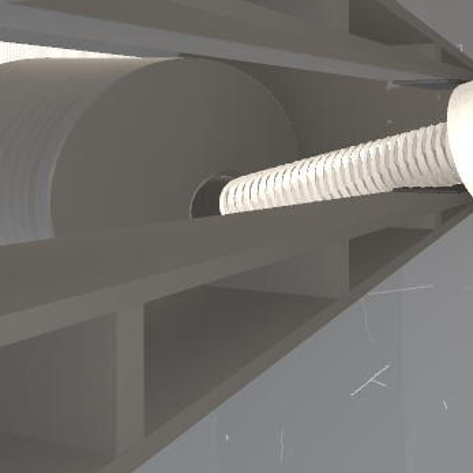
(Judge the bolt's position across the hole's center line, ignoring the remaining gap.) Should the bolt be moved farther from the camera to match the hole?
Yes
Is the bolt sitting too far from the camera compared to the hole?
No
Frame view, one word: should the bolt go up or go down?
down
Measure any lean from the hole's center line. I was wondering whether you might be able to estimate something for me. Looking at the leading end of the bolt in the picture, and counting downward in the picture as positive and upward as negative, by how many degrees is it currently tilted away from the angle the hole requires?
+16°
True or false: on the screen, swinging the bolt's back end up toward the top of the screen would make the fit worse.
True
